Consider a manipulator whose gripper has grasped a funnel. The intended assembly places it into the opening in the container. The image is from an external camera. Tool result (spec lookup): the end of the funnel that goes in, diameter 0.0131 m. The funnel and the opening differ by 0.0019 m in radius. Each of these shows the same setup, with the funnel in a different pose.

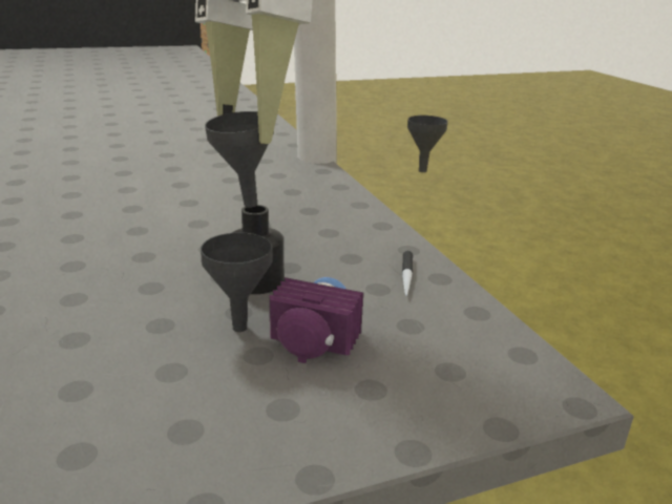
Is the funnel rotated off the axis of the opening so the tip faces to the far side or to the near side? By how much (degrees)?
Far side, 3 degrees
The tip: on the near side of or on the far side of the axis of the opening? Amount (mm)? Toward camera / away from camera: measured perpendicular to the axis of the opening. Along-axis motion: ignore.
Near side, 8.4 mm
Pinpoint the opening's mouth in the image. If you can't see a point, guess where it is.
[254, 209]
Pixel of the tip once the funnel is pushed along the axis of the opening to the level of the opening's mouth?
[251, 213]
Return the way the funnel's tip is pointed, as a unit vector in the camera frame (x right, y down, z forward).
[0.07, 0.87, 0.50]

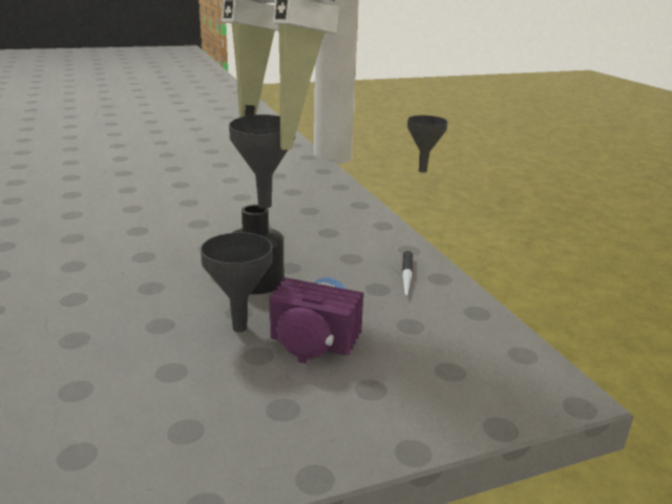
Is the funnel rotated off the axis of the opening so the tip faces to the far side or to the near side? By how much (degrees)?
Far side, 3 degrees
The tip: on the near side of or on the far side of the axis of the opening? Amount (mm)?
Near side, 1.6 mm
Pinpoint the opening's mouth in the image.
[254, 209]
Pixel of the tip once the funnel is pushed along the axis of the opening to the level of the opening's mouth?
[265, 209]
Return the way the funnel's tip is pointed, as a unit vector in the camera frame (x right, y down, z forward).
[-0.02, 0.87, 0.48]

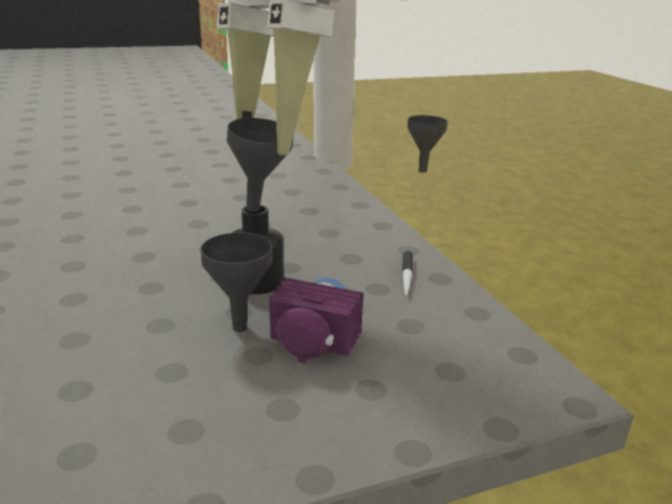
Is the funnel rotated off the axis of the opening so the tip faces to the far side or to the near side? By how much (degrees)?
Far side, 7 degrees
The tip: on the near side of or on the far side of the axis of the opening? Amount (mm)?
Near side, 1.0 mm
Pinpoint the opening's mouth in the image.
[254, 209]
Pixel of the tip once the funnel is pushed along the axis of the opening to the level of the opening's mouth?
[252, 209]
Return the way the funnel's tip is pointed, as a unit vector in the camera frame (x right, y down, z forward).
[-0.16, 0.84, 0.52]

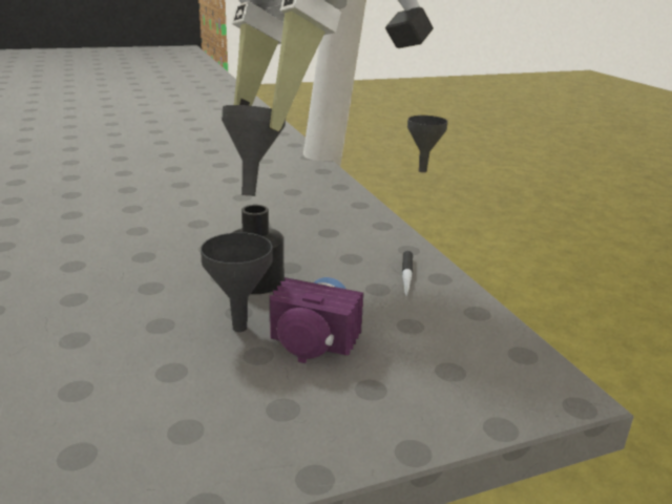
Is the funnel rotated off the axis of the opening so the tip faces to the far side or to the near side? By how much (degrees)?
Near side, 20 degrees
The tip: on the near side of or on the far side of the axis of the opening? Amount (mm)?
Near side, 0.7 mm
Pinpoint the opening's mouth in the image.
[254, 209]
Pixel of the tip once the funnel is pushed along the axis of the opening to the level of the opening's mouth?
[248, 209]
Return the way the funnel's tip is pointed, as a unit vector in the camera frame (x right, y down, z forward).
[-0.08, 0.99, 0.09]

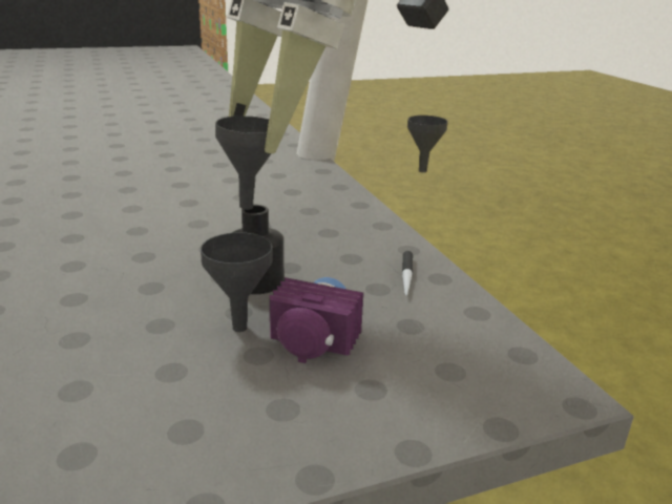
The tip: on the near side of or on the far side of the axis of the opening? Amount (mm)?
Near side, 0.4 mm
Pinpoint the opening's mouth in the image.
[254, 209]
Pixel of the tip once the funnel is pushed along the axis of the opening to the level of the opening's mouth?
[246, 209]
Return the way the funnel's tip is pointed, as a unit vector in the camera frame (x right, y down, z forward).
[-0.09, 0.90, 0.43]

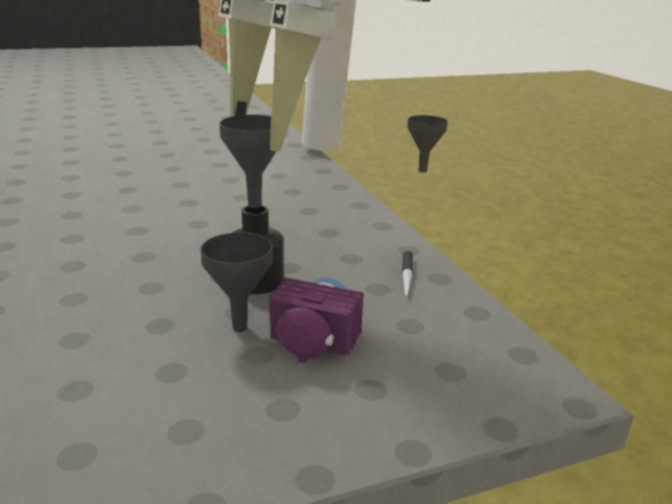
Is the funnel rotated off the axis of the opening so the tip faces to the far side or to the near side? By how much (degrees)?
0 degrees
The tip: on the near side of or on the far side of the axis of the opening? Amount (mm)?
0.0 mm
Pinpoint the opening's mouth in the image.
[254, 209]
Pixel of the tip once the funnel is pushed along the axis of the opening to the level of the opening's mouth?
[254, 209]
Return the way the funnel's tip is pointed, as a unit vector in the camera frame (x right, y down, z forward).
[-0.03, 0.90, 0.44]

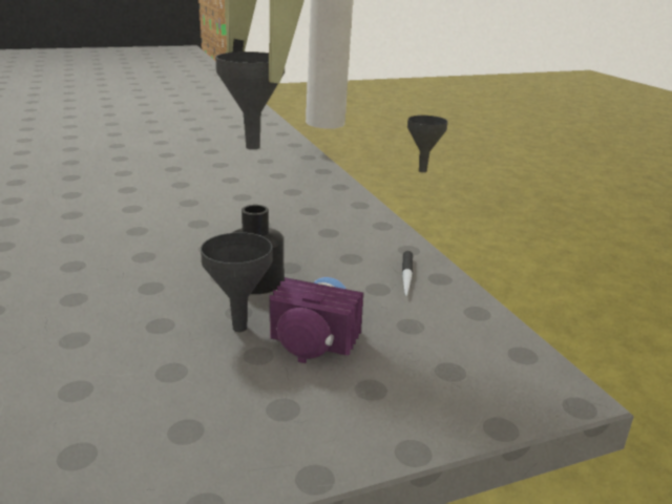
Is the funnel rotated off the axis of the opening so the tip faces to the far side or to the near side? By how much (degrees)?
0 degrees
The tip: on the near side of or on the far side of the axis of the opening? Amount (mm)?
Near side, 1.6 mm
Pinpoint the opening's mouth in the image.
[254, 209]
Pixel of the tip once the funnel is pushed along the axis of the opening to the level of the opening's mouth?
[254, 210]
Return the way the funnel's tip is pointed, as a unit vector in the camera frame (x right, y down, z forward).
[-0.03, 0.90, 0.44]

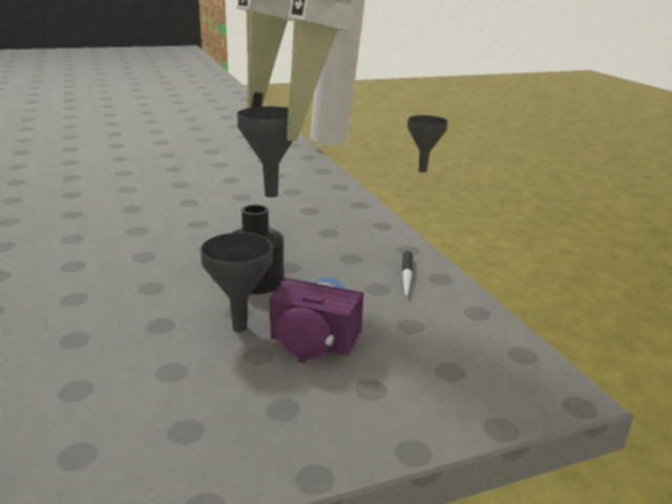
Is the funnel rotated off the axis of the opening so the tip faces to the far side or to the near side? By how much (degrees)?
Near side, 2 degrees
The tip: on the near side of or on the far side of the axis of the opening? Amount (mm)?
Far side, 8.7 mm
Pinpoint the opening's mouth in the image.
[254, 209]
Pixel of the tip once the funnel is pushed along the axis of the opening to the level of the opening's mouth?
[271, 204]
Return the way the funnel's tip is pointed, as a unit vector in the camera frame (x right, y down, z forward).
[-0.02, 0.91, 0.42]
